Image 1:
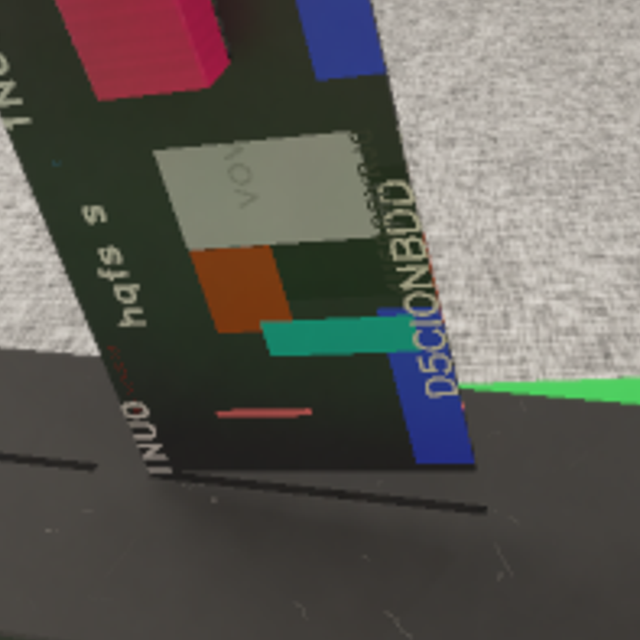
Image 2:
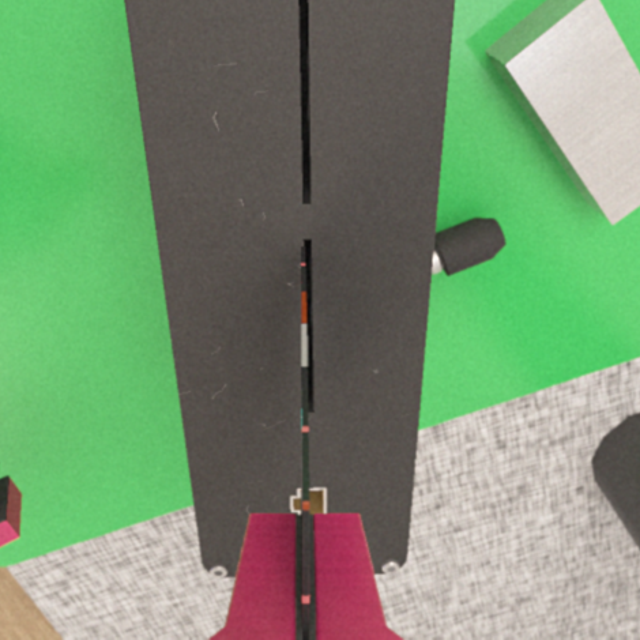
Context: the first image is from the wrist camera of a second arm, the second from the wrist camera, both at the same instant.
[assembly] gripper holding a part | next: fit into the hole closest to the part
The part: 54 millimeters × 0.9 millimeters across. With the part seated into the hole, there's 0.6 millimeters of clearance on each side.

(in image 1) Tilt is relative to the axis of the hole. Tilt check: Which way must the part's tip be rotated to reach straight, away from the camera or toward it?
The tip must be rotated 3° away from the camera.

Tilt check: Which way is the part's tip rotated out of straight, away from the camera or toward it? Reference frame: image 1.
The tip is rotated 3° toward the camera.

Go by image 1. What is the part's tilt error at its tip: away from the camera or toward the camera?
The tip is off by 3° toward the camera.

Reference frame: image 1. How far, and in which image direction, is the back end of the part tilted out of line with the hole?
9° to the left

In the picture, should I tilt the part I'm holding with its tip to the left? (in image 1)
Yes

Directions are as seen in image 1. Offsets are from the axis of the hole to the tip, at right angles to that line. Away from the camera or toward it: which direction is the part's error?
Toward the camera.

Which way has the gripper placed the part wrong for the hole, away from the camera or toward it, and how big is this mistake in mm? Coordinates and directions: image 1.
Toward the camera, 2 mm.

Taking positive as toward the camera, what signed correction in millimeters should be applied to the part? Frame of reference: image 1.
-2 mm
